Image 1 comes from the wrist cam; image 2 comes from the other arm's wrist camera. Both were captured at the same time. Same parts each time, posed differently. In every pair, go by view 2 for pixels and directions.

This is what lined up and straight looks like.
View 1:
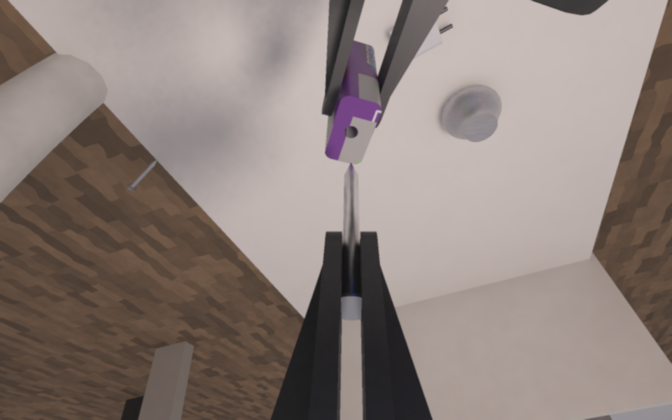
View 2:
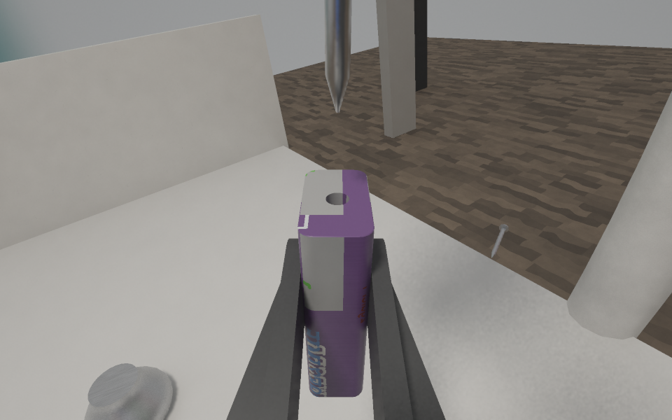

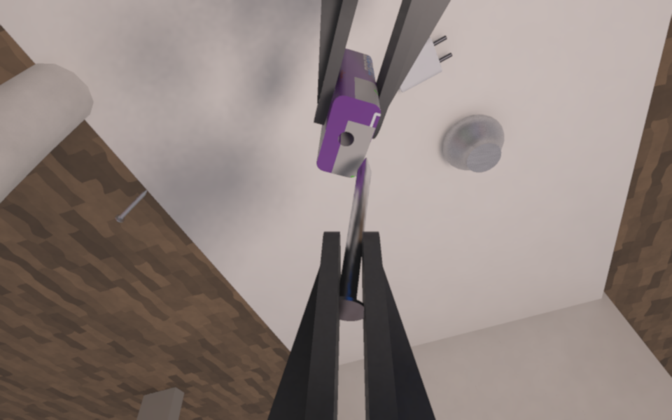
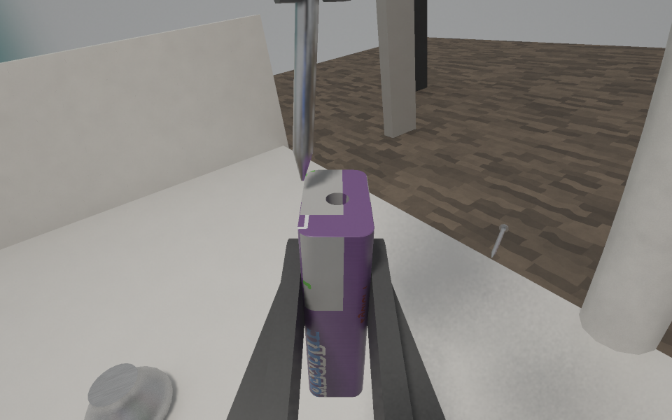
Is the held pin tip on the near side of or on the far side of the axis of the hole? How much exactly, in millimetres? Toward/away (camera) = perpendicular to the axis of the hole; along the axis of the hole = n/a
4.6 mm to the far side

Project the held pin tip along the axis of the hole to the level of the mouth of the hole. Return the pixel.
(303, 190)

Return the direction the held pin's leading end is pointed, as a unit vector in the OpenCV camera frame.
[-0.06, 0.92, 0.38]

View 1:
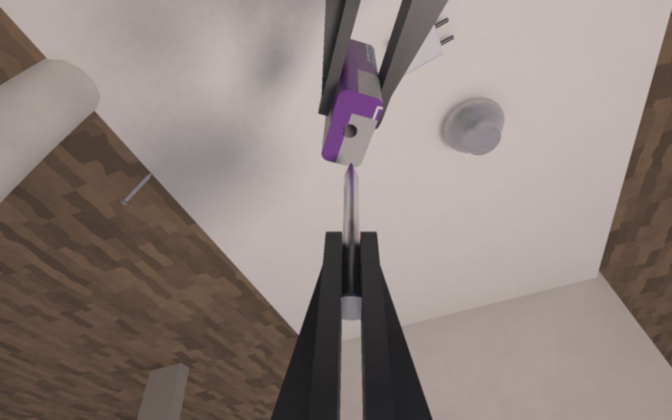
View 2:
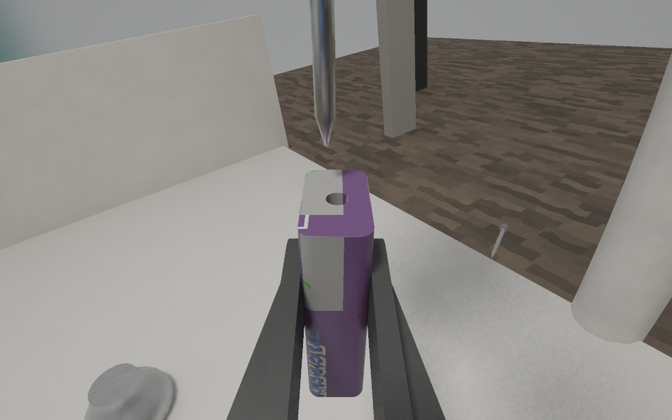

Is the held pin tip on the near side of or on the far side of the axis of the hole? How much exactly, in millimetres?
7.6 mm to the far side

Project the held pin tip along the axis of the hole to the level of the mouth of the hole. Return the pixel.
(327, 184)

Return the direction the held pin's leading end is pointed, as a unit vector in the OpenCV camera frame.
[0.02, 0.86, 0.51]

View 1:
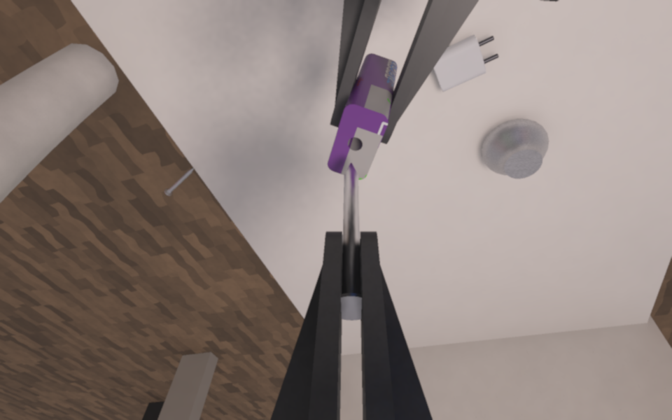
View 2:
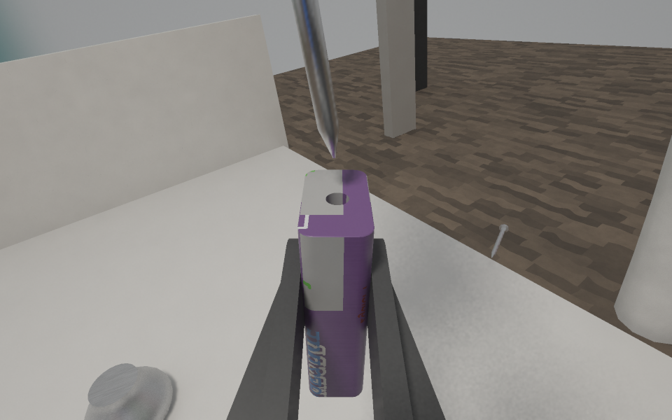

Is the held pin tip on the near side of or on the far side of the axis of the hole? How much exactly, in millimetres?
2.8 mm to the far side

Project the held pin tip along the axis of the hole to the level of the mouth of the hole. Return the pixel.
(334, 193)

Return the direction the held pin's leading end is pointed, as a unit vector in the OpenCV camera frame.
[0.17, 0.84, 0.52]
